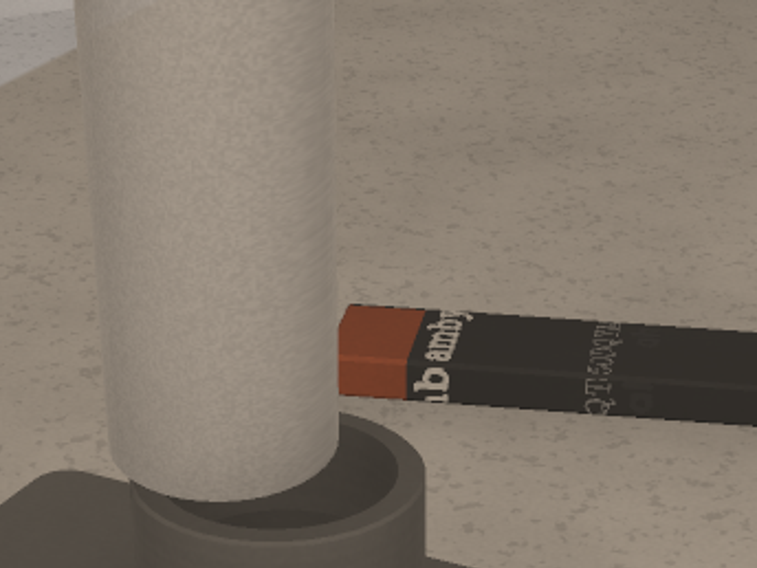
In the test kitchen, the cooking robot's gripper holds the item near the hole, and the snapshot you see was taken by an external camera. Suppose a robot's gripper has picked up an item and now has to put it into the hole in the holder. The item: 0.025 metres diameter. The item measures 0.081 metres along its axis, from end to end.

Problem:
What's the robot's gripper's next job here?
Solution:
Swing the item's tail end 5° away from the camera, pivoting on its lower end. Shift the item 5.7 mm right and 5.6 mm towards the camera. Then guide it straight in.
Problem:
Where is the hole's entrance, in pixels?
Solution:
[278, 470]
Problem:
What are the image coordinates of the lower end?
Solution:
[223, 437]
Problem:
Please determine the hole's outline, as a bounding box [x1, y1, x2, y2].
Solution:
[158, 416, 398, 529]
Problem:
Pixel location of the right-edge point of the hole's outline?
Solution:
[398, 466]
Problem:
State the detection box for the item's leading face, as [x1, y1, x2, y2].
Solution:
[109, 378, 338, 501]
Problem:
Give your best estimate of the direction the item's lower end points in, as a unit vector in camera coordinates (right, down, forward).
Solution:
[-0.01, 0.82, 0.57]
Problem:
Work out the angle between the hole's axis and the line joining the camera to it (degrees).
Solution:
62°
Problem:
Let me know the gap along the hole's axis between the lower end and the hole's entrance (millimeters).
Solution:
1.3 mm
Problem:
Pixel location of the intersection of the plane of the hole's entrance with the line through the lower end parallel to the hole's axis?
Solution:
[224, 448]
